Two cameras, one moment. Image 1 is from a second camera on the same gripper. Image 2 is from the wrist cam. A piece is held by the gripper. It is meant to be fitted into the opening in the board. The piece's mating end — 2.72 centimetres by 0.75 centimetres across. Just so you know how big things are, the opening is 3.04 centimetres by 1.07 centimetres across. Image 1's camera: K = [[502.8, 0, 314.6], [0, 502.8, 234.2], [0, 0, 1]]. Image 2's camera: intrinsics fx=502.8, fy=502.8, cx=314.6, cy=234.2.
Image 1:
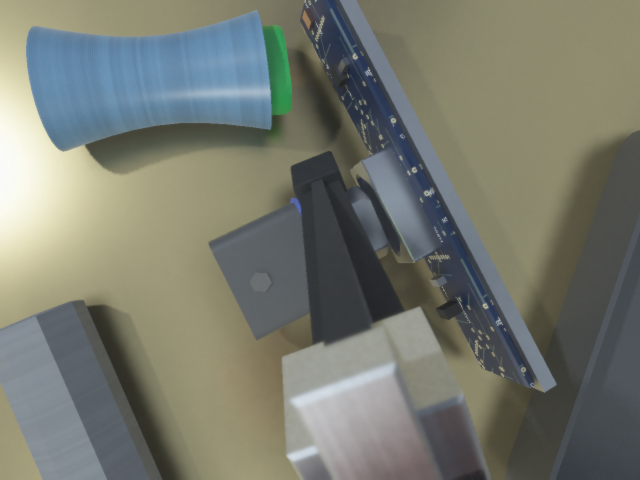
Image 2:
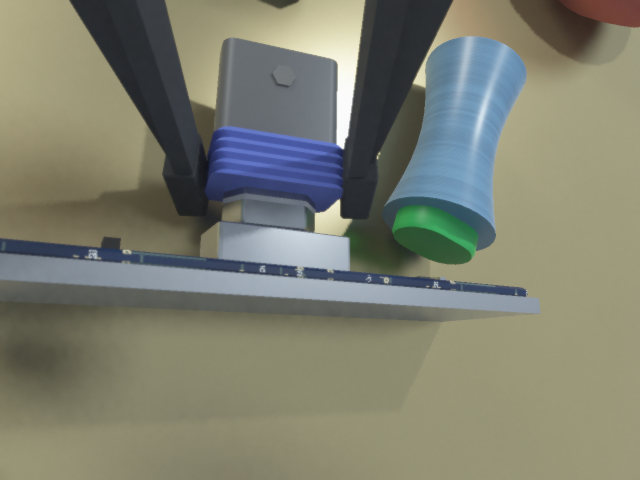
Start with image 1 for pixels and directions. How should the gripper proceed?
Turn the piece 10° counterclockwise, as seen from its back end. Then slide it straight in.
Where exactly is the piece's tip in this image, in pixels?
(376,220)
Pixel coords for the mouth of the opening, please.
(380,214)
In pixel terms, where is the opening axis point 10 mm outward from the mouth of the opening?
(355,228)
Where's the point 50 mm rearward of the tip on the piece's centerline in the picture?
(243,285)
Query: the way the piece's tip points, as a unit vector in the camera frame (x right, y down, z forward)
[0.89, -0.44, 0.14]
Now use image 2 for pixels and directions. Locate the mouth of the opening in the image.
(276,235)
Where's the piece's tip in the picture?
(271,228)
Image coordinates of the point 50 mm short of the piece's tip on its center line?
(279,71)
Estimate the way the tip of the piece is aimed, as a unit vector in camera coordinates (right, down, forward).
[-0.02, 0.96, -0.27]
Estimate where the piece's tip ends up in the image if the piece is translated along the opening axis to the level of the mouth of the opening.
(271,236)
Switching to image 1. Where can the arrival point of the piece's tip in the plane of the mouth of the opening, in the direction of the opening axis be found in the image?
(381,217)
